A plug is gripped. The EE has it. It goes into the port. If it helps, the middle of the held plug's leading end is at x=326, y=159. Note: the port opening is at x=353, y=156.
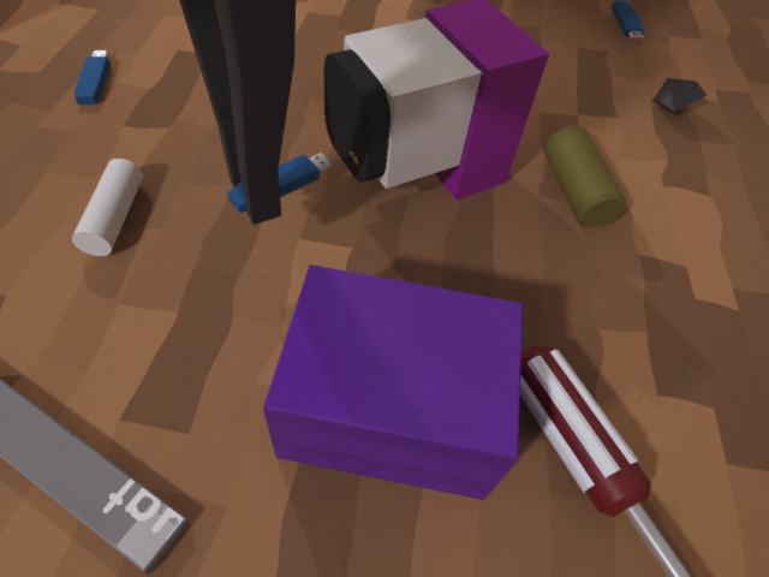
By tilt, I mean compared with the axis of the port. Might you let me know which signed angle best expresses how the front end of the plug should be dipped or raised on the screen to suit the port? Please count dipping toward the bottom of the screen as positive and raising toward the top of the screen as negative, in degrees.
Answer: +7°
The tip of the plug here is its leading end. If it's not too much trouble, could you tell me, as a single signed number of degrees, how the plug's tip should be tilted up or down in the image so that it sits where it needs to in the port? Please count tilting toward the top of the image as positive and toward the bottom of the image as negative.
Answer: -7°
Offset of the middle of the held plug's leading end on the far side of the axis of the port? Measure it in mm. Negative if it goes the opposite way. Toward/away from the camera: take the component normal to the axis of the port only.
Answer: 0.7
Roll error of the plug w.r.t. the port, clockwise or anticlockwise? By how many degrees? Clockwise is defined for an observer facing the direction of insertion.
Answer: 0°
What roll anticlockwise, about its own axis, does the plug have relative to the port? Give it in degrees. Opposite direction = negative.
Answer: 0
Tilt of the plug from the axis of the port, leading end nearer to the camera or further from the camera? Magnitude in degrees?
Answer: further, 6°
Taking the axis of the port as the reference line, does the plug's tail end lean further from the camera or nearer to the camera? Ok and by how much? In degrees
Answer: nearer, 6°
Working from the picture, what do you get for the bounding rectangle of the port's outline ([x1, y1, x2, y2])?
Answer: [348, 148, 358, 164]
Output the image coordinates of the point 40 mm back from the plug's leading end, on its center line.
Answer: x=237, y=200
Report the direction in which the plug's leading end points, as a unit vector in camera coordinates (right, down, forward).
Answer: [0.80, -0.47, 0.38]
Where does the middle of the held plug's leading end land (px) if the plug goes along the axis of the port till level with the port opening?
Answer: x=351, y=152
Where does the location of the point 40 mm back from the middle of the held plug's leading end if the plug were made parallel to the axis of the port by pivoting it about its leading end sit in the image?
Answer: x=229, y=188
